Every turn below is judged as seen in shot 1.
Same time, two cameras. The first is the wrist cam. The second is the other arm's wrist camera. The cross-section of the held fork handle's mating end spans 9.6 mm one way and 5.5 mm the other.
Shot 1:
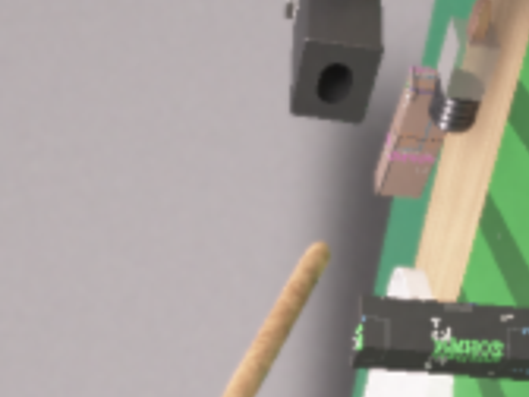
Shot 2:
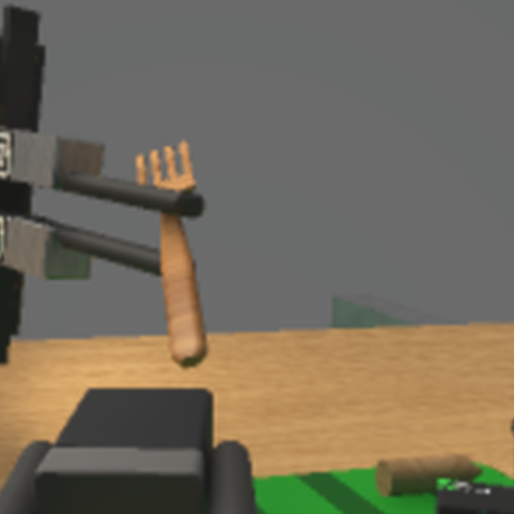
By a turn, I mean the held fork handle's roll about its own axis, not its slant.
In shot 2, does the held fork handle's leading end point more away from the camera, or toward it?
toward
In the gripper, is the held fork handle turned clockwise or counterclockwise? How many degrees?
clockwise, 27°
